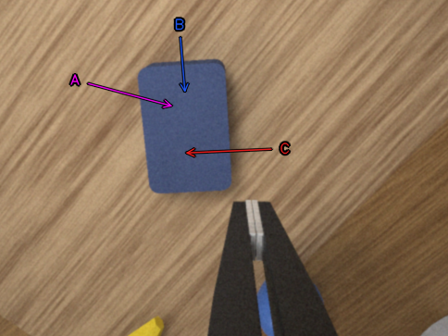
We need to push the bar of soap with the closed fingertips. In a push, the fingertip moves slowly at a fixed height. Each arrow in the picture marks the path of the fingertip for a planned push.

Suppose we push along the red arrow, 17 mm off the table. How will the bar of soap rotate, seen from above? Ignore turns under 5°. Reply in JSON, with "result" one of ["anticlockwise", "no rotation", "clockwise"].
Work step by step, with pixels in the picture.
The push goes from [271, 149] to [186, 152].
In the picture, it goes mostly left.
The center of mass is at [187, 125].
The push's line passes below the center of mass.
Pushing left, below the center of mass, turns it clockwise.
Answer: {"result": "clockwise"}
